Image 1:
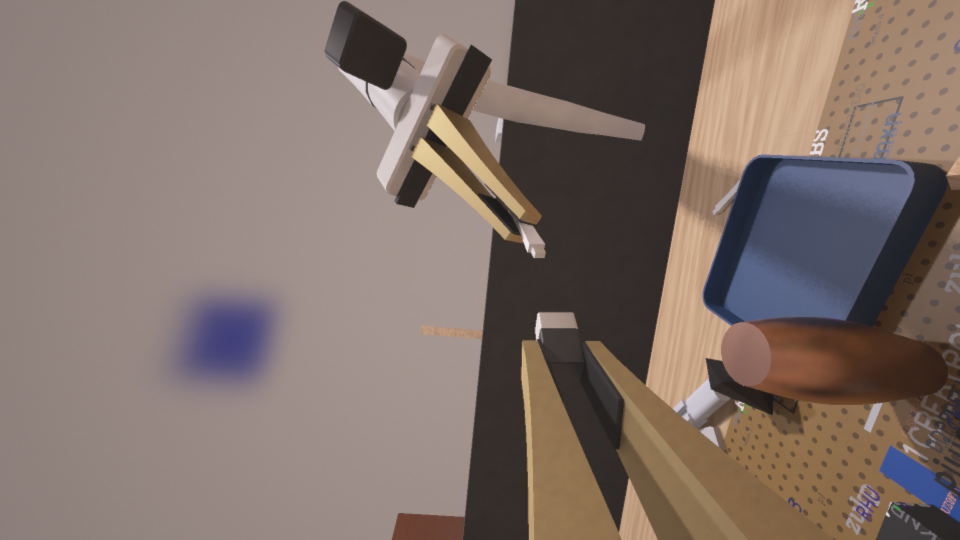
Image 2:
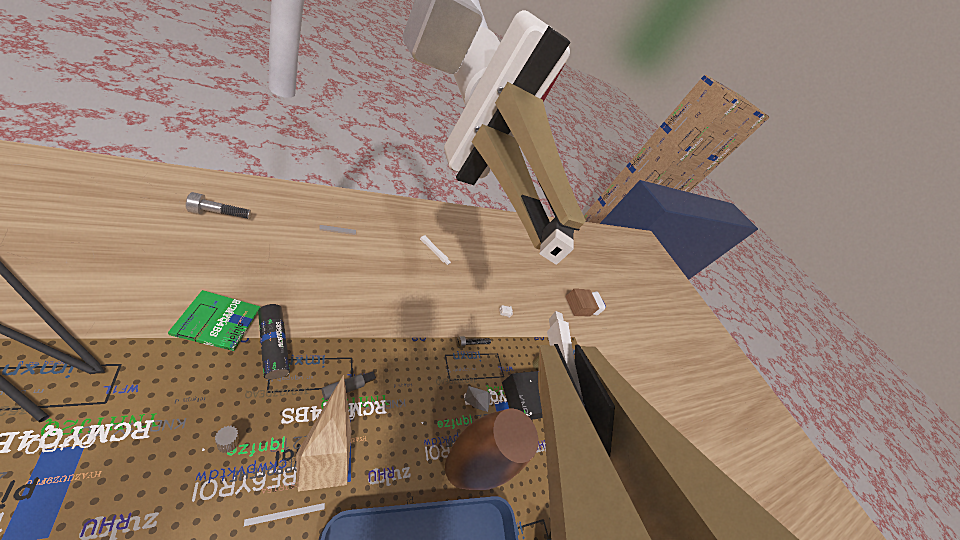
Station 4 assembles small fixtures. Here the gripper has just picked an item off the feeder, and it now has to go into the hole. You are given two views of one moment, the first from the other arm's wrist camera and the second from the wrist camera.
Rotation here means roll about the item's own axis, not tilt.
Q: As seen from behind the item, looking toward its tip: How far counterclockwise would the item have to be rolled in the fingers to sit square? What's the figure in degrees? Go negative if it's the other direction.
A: 26
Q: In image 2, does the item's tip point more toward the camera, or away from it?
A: Away
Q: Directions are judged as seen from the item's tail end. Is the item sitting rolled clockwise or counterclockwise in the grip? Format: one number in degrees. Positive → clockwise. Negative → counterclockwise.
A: 26
